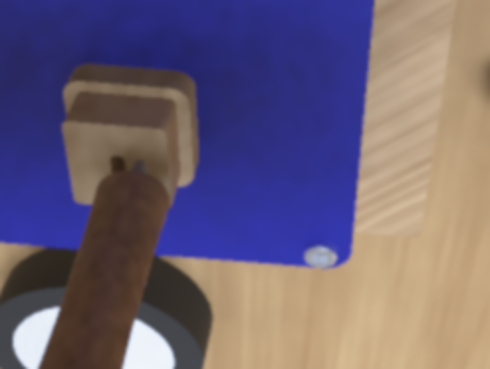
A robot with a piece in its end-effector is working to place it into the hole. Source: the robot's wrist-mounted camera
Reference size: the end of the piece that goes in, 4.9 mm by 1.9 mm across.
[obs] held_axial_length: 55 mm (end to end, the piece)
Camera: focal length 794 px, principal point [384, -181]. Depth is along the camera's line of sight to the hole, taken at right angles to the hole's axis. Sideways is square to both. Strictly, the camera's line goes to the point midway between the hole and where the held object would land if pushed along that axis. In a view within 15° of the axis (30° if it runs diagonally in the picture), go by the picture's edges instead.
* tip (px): [141, 170]
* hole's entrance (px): [118, 167]
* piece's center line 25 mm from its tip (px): [88, 346]
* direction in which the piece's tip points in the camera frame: [-0.02, -0.45, 0.89]
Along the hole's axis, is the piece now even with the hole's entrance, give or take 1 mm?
yes
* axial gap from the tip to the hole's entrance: 0 mm
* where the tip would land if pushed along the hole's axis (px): [142, 168]
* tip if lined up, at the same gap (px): [117, 168]
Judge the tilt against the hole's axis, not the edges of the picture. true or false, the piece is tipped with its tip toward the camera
false
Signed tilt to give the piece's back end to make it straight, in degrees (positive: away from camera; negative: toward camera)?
+2°
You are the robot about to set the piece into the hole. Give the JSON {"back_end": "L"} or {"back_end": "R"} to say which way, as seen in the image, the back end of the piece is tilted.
{"back_end": "R"}
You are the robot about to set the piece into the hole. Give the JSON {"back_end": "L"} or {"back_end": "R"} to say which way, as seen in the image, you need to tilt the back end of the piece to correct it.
{"back_end": "L"}
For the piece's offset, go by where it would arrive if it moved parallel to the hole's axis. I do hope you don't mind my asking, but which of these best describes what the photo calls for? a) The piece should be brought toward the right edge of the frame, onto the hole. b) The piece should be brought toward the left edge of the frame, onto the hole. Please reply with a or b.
b
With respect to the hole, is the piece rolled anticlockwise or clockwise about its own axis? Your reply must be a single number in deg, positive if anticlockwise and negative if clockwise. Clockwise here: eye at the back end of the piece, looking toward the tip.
-1
